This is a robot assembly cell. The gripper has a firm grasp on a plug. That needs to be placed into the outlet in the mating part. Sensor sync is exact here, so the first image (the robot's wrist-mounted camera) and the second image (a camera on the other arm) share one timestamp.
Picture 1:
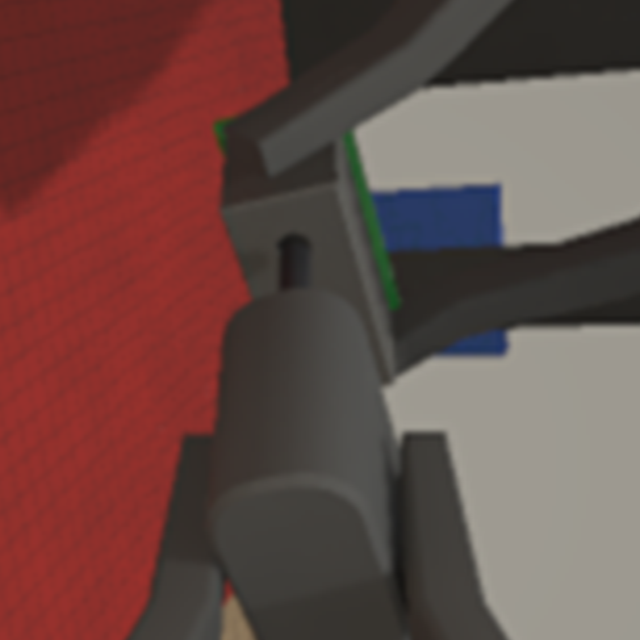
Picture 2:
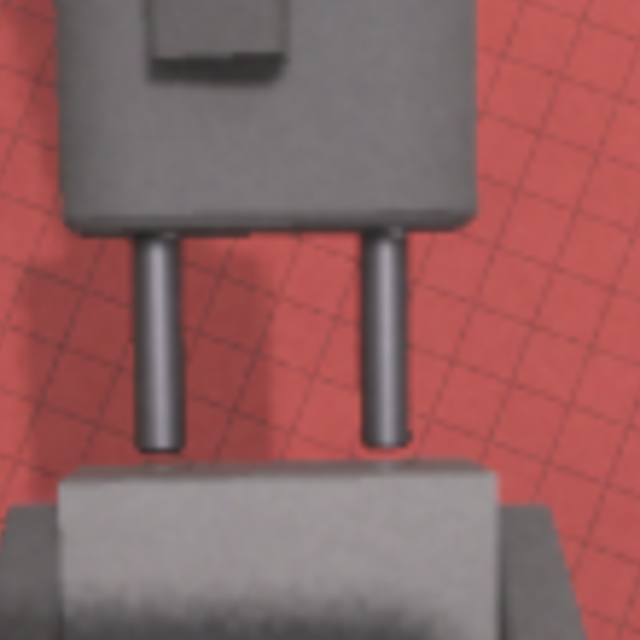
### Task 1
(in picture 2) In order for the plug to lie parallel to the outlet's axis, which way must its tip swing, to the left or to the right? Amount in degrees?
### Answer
0°

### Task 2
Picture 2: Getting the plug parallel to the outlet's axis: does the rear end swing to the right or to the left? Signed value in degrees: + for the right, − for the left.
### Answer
0

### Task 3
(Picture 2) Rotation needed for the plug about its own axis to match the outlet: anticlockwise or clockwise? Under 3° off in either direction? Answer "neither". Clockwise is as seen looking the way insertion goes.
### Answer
neither

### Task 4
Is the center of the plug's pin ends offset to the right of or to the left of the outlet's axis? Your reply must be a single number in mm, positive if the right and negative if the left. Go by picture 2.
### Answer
-0.2

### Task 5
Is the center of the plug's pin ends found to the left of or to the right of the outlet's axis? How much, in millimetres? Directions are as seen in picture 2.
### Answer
0.2 mm left

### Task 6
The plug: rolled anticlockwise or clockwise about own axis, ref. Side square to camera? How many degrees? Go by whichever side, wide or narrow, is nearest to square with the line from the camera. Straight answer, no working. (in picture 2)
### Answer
1° anticlockwise

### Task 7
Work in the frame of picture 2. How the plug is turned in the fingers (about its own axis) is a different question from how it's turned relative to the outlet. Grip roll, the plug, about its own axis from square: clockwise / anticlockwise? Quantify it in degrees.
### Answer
14° anticlockwise

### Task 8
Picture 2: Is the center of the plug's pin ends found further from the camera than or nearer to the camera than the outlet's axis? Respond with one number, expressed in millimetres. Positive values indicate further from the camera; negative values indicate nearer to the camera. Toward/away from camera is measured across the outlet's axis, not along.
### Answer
-0.1
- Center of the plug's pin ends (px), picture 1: [313, 310]
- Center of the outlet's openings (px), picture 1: [312, 304]
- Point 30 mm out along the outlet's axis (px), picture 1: [313, 448]
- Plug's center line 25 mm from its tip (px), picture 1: [313, 429]
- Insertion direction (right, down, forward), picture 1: [0.00, -0.68, 0.73]
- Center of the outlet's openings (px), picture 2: [275, 467]
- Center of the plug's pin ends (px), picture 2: [273, 450]
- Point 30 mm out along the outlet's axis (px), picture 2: [268, 106]
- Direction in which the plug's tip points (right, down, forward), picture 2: [0.02, 0.99, 0.11]
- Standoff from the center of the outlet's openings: 1.4 mm
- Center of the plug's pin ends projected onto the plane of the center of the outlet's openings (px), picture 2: [274, 467]
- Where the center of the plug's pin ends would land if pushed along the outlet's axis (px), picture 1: [313, 304]
